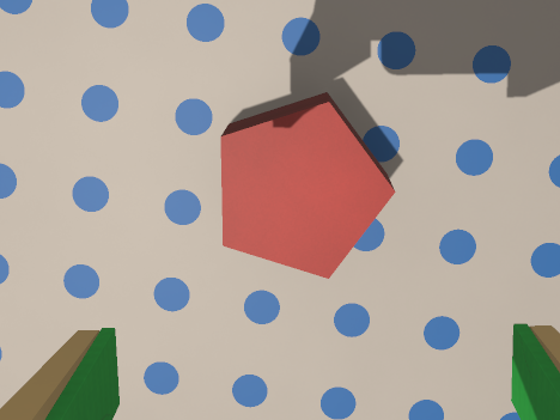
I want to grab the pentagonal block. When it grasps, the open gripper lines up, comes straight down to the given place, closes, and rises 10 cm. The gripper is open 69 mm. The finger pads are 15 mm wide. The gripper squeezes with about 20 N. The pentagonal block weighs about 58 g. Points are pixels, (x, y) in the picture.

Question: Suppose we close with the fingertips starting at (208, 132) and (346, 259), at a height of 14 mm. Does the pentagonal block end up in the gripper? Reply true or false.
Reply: true
